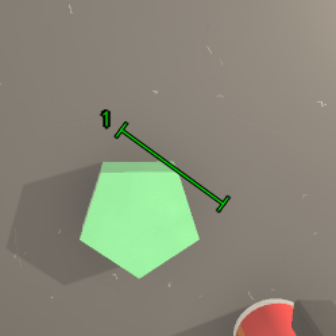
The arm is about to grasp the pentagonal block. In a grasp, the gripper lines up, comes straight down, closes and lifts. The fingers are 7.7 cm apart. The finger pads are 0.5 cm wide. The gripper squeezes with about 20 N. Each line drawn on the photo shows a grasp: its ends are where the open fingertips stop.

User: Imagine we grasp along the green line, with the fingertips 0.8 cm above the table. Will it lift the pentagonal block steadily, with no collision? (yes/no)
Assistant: no
